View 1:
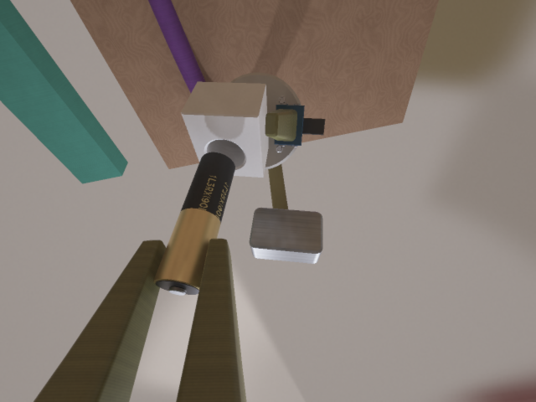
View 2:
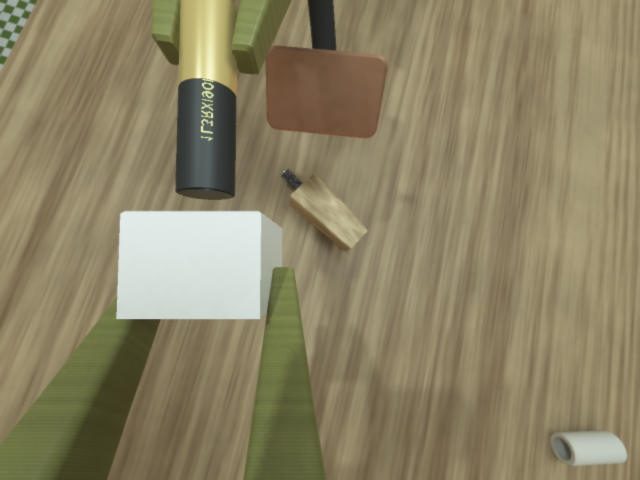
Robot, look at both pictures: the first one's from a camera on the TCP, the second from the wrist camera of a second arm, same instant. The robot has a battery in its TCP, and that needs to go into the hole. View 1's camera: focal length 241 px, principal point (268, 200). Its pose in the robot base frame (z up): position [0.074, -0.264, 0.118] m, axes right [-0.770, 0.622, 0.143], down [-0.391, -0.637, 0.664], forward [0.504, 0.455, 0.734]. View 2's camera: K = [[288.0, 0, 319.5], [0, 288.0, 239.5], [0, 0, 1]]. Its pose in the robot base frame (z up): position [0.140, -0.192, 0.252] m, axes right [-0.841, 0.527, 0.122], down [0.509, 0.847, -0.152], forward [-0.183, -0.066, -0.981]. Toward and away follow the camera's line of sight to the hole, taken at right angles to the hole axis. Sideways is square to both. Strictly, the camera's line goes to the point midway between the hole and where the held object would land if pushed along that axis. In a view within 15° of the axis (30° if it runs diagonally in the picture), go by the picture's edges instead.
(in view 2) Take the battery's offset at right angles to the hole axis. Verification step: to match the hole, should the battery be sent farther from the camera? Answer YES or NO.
NO
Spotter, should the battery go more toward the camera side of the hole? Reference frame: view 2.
Yes
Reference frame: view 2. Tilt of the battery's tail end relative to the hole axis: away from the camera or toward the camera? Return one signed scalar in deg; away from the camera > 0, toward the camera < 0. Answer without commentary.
0
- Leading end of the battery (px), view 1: (218, 164)
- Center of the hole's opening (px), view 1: (225, 155)
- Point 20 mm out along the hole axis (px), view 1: (214, 192)
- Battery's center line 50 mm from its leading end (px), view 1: (178, 288)
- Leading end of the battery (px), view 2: (206, 195)
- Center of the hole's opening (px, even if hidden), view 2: (209, 219)
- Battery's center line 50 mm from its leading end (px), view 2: (210, 9)
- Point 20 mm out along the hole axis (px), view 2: (210, 141)
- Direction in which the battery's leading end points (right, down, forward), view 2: [0.00, 1.00, -0.05]
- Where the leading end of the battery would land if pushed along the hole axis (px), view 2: (205, 219)
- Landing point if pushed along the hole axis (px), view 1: (221, 153)
